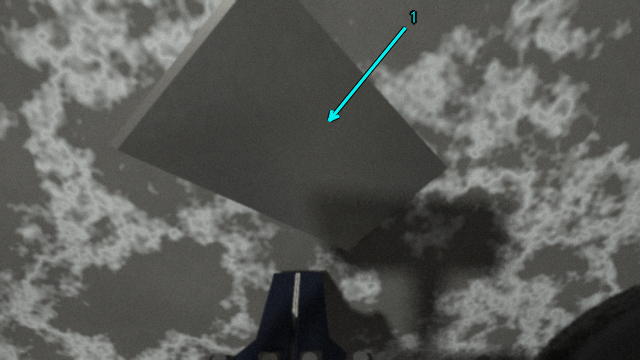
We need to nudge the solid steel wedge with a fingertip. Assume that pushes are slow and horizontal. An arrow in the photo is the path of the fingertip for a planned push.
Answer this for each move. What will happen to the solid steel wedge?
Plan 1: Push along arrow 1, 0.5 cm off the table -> It slides, and turns clockwise by about 15° (seen from above).
